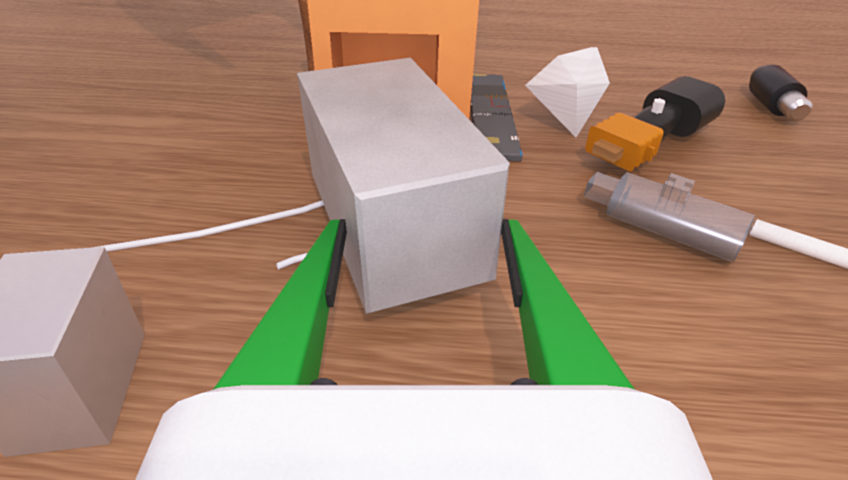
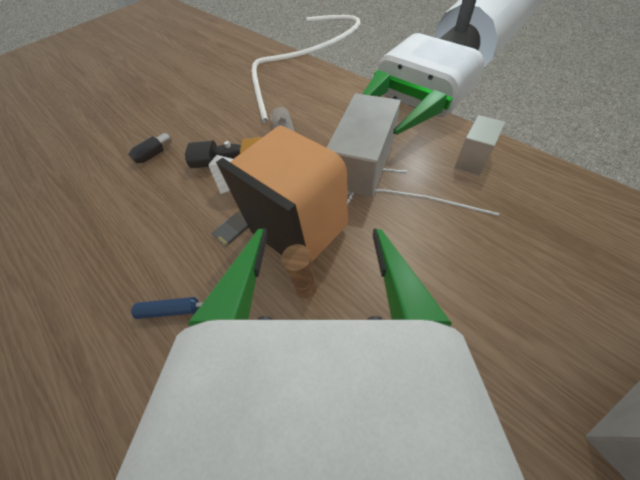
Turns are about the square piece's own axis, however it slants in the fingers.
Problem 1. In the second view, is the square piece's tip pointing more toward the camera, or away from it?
toward
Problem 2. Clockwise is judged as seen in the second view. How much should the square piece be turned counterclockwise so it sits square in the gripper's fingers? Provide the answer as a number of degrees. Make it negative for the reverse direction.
0.0
